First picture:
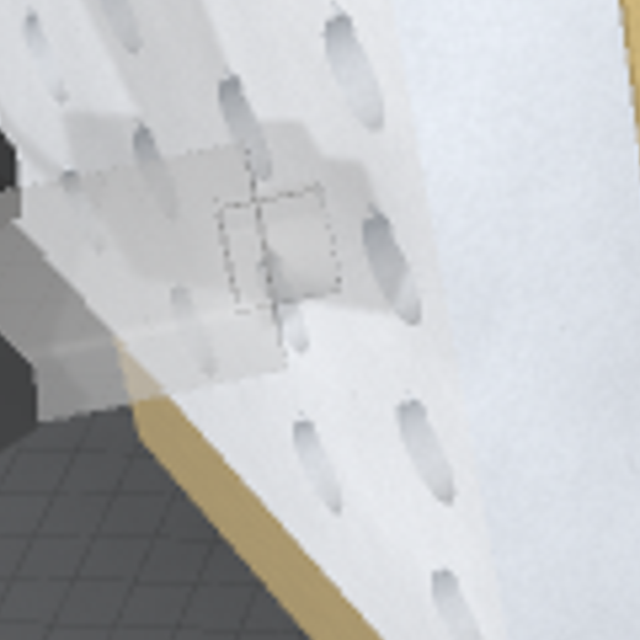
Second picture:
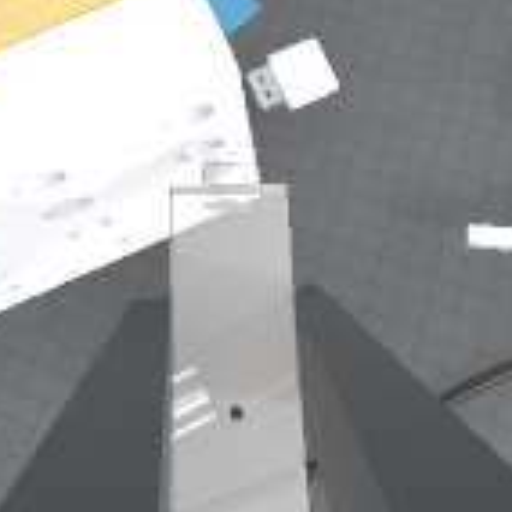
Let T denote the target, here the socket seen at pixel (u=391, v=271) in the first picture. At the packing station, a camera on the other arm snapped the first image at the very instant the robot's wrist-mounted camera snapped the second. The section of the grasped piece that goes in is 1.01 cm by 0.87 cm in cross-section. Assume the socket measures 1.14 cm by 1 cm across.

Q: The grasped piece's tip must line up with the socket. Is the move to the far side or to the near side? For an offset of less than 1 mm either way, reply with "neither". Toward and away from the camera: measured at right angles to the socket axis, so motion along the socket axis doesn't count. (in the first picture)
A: Far side

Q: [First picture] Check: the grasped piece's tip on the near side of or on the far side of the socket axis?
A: Near side

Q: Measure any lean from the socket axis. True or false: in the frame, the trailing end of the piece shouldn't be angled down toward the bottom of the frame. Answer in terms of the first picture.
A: False

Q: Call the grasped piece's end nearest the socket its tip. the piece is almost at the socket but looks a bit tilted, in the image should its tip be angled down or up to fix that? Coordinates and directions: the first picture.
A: its tip should be angled up.

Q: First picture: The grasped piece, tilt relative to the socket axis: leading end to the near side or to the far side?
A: Near side

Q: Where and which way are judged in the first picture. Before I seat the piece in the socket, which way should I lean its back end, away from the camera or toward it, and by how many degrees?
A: Toward the camera, by 18 degrees.
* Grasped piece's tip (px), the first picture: (331, 239)
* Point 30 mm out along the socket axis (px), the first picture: (62, 422)
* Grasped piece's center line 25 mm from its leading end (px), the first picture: (21, 304)
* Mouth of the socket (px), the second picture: (201, 150)
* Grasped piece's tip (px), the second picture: (226, 159)
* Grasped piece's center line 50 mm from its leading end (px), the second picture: (237, 474)
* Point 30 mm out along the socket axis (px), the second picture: (266, 301)
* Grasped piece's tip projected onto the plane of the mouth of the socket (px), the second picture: (213, 131)
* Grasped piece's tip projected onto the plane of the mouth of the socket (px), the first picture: (395, 210)

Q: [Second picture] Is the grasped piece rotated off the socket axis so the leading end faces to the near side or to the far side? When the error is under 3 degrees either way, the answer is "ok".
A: ok

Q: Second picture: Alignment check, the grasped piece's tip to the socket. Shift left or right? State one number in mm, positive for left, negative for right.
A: 4

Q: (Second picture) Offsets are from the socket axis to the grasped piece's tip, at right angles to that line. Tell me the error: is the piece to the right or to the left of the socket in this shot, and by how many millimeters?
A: To the right, 4 millimeters
